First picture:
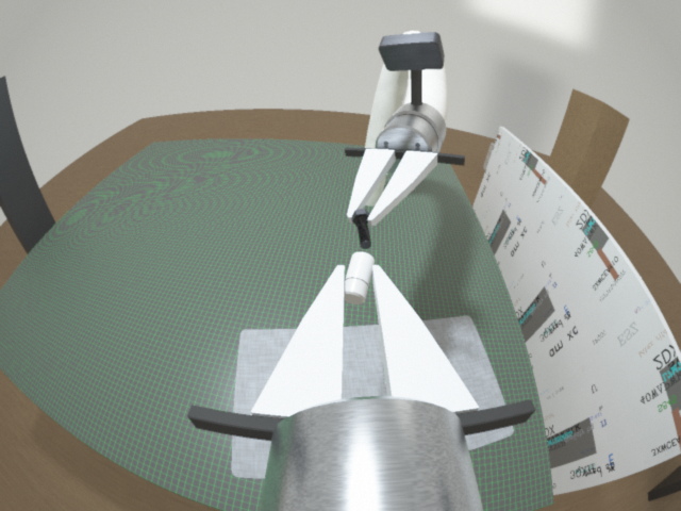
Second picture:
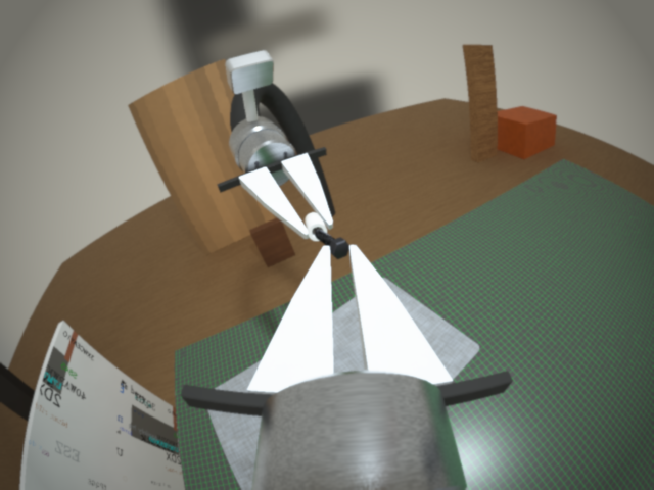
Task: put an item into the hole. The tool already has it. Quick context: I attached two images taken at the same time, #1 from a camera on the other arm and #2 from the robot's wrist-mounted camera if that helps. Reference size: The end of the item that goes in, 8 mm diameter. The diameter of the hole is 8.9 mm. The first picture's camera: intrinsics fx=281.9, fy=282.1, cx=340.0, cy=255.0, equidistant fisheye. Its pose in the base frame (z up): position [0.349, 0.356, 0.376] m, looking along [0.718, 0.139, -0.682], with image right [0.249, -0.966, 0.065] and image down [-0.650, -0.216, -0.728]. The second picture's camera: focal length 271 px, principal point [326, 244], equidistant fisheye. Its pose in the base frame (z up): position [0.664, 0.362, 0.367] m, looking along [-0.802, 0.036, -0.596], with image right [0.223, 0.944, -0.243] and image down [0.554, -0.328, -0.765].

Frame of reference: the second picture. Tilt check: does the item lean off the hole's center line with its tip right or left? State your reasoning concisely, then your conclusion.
Tip at [319, 234]
30 mm back along its center line: [339, 248]
If it were straight, that would be at [325, 250]
The difference has a component of 13.8 px right
At about 1.51 px/mm, that's 13.8 / 1.51 = 9.1 mm
Its tail end leans asin(9.1 / 30) = 18° that way, so its tip points left
=> left
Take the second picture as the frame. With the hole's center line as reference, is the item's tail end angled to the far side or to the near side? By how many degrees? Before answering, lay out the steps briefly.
Tip at [319, 234]
30 mm back along its center line: [339, 248]
If it were straight, that would be at [325, 250]
The difference has a component of 5.3 px to the far side
At about 1.35 px/mm, that's 5.3 / 1.35 = 3.9 mm
Its tail end leans asin(3.9 / 30) = 7° that way, so its tip points to the near side
=> 7 degrees to the far side
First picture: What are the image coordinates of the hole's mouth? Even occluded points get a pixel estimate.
[363, 259]
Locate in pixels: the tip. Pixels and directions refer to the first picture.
[365, 245]
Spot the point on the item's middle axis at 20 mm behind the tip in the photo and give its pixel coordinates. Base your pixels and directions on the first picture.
[362, 225]
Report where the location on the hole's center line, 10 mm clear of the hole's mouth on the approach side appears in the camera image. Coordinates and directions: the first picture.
[366, 247]
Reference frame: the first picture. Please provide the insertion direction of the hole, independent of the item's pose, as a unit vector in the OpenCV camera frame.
[-0.26, 0.78, -0.57]
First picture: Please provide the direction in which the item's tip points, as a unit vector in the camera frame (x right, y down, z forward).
[0.06, 0.74, -0.67]
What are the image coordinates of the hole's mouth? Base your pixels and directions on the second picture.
[317, 232]
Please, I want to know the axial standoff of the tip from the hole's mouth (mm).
9.9
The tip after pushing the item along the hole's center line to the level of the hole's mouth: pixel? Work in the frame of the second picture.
[317, 229]
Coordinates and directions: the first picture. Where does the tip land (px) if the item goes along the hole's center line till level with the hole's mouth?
[362, 257]
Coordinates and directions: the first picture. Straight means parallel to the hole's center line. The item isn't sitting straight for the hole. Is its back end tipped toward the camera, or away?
Away
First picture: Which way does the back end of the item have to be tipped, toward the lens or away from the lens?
Toward the lens
